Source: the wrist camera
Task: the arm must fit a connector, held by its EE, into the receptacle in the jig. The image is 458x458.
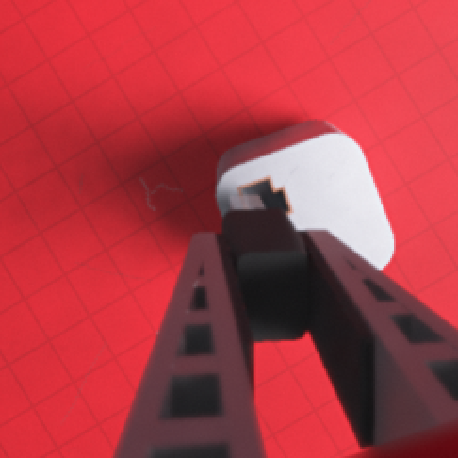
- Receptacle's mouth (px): [263, 208]
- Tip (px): [243, 220]
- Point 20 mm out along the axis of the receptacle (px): [272, 241]
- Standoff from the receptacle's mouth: 2.2 mm
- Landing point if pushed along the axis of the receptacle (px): [243, 216]

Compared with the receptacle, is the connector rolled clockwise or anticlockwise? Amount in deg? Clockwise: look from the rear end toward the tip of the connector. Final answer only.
Clockwise, 19.6 degrees

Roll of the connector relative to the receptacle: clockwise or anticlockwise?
Clockwise

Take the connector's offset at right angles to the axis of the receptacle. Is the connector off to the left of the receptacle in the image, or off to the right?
It's off to the left.

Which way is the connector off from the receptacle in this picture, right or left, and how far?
Left, 4.9 mm

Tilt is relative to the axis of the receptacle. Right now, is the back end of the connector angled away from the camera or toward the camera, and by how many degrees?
Away from the camera, 3.9 degrees

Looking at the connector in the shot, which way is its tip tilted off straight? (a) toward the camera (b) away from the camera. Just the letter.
a

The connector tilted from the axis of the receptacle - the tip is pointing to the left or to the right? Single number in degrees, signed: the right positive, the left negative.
-5.2

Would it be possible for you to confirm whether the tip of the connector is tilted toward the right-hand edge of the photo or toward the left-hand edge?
It is tilted toward the left-hand edge.
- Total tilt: 6.5 degrees
